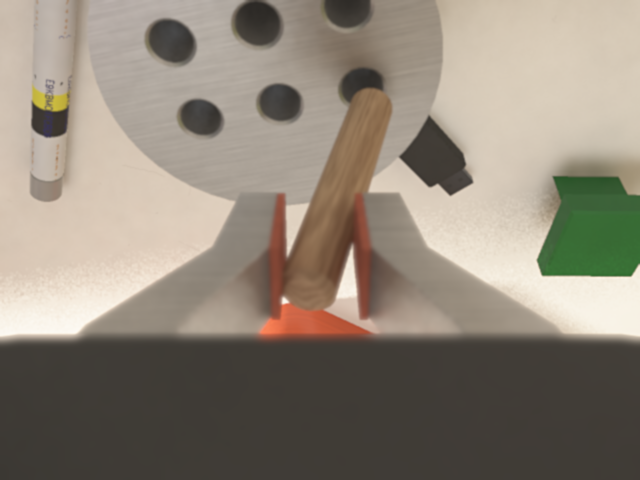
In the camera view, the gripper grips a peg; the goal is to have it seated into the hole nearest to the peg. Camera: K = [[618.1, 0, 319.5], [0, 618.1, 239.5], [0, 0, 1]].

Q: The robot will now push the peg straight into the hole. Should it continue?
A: No. Swing the peg's rear end 13° to the right and 3° away from the viewer, pivoting on its tip. Move the peg 2 mm to the left and 2 mm toward the viewer. Then guide it straight in.

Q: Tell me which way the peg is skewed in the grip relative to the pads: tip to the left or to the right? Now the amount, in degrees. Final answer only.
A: 14° right
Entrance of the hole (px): [362, 89]
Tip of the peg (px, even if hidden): [372, 104]
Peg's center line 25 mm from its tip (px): [354, 156]
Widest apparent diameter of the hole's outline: 43 px
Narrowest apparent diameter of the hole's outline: 38 px
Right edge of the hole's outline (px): [383, 86]
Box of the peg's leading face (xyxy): [357, 90, 387, 118]
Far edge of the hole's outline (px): [364, 108]
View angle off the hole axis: 29°
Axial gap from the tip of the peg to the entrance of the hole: 5 mm
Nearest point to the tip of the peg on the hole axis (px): [363, 98]
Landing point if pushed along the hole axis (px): [371, 96]
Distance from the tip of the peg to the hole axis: 3 mm
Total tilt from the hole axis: 14°
